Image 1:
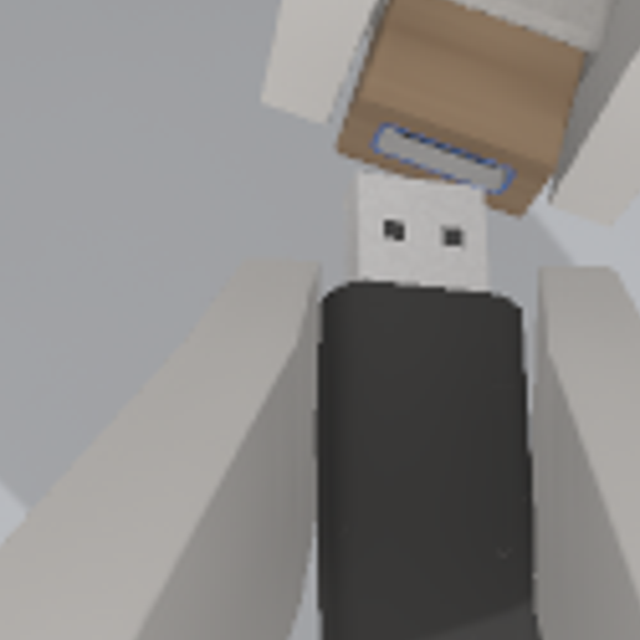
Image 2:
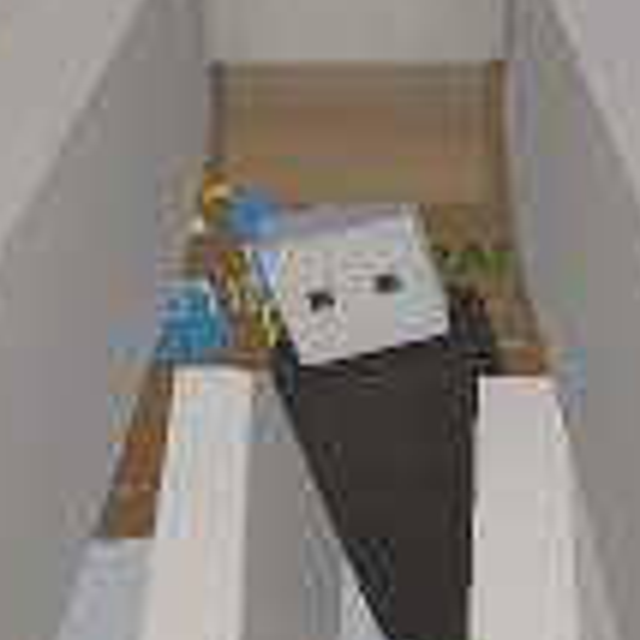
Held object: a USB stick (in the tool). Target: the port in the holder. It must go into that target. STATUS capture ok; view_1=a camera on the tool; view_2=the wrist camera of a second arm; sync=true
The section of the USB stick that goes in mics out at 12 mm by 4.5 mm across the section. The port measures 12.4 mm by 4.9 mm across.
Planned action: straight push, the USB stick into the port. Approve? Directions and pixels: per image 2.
Not yet. Swing the USB stick's back end 16 deg left and 6 deg away from the camera, pivoting on its leading end. Twist it 3 deg counterclockwise, as seen from its back end. Move the USB stick 2.0 mm right and 1.7 mm away from the camera. Then guide it straight in.
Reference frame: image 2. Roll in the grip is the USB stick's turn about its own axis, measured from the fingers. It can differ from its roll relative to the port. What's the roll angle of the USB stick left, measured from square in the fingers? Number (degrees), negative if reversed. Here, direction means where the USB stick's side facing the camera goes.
-18
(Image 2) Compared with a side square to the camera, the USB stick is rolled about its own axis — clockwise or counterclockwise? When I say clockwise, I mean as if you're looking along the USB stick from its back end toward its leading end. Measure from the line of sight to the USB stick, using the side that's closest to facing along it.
Counterclockwise
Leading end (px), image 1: [413, 189]
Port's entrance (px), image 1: [442, 159]
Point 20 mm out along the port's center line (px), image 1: [385, 351]
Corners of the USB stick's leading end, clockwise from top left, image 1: [356, 169], [485, 185], [468, 209], [343, 193]
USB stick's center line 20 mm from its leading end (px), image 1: [421, 393]
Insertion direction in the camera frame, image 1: [0.25, -0.90, 0.37]
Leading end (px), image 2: [332, 216]
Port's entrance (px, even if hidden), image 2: [357, 152]
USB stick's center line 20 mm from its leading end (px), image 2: [403, 406]
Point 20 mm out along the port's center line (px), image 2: [360, 340]
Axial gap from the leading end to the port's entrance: 4.9 mm
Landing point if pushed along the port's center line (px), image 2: [331, 167]
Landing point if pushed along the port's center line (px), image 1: [427, 144]
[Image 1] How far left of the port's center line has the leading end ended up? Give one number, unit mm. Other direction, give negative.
1.7
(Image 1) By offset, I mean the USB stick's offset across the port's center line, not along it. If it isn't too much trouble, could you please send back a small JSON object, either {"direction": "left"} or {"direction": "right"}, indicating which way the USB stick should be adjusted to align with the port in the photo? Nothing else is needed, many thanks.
{"direction": "right"}
